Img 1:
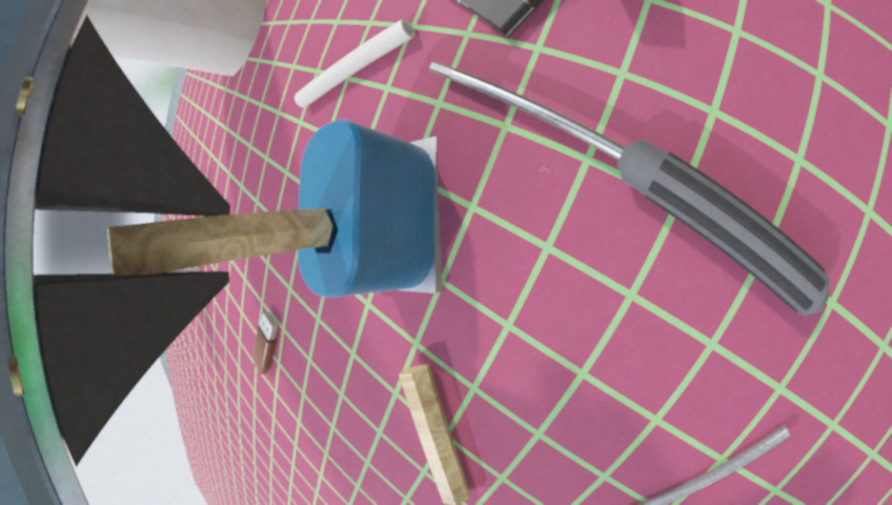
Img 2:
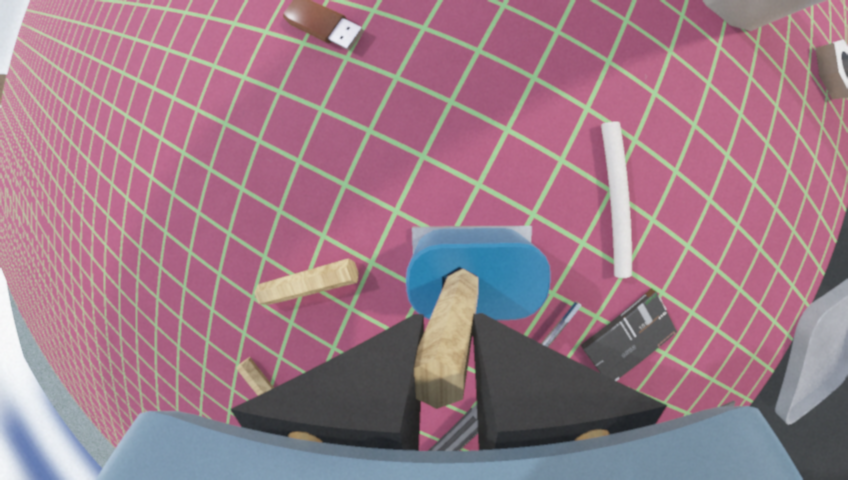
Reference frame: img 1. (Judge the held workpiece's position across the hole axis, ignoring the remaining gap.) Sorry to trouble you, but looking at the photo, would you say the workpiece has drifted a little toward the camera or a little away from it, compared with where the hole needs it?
away

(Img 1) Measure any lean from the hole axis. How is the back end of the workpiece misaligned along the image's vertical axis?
Tilted down

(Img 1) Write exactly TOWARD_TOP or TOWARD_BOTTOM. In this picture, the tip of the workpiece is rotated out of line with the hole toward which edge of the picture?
TOWARD_TOP

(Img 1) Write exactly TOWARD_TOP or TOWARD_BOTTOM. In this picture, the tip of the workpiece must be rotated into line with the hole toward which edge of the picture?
TOWARD_BOTTOM

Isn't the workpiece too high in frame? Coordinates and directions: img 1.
Yes

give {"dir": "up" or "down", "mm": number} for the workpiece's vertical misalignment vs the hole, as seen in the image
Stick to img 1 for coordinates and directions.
{"dir": "up", "mm": 1.1}

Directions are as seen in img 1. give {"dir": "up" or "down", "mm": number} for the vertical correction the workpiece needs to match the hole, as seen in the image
{"dir": "down", "mm": 1.1}
